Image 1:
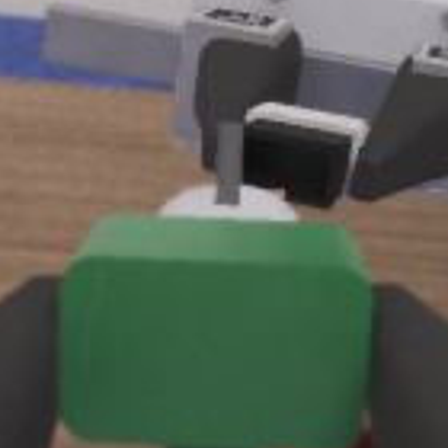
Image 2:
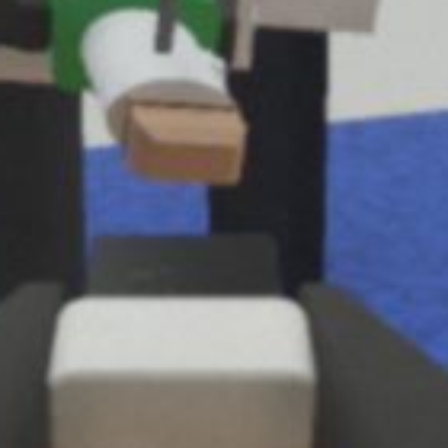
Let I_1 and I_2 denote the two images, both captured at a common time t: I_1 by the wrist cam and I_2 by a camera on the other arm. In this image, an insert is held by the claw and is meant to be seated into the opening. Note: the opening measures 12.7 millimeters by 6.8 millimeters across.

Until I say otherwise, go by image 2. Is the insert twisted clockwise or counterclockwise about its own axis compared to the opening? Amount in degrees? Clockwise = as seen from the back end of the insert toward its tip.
7.2 degrees counterclockwise
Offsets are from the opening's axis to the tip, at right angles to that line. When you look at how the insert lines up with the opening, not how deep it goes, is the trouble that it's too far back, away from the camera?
Yes
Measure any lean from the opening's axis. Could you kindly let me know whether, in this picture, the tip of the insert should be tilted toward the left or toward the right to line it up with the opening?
The tip should be tilted toward the left.
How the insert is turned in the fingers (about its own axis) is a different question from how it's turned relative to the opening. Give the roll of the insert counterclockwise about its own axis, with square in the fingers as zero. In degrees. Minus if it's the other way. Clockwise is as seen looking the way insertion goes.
-0.8
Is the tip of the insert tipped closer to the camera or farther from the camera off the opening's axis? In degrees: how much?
0.7 degrees farther
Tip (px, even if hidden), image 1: (230, 209)
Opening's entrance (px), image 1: (283, 168)
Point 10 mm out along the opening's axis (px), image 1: (271, 178)
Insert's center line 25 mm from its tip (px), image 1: (225, 257)
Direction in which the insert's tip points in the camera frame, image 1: [0.04, -0.23, 0.97]
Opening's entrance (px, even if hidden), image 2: (182, 283)
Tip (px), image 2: (194, 163)
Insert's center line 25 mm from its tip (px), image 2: (156, 84)
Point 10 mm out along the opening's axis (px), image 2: (182, 232)
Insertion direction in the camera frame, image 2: [0.00, 0.48, -0.88]
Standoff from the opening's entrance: 29.5 mm
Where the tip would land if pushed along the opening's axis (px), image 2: (197, 296)
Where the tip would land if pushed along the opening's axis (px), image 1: (273, 175)
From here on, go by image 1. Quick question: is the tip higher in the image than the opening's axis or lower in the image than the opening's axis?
Lower
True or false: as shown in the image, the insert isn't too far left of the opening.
False
